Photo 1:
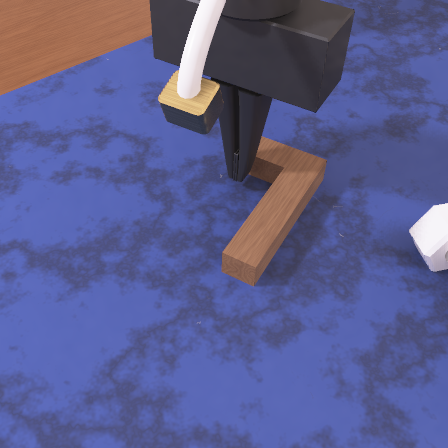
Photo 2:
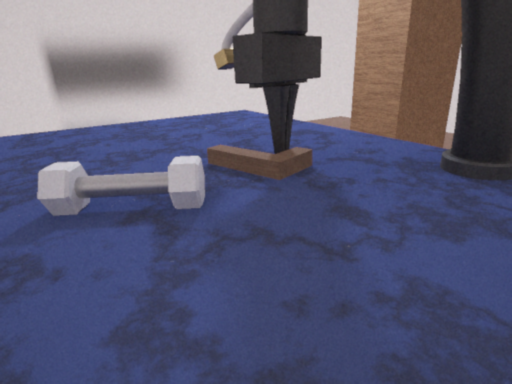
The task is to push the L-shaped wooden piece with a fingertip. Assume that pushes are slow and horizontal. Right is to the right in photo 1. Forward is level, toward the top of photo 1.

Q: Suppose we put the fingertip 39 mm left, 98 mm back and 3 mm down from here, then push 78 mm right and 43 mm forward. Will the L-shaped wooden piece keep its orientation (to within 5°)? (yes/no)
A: no
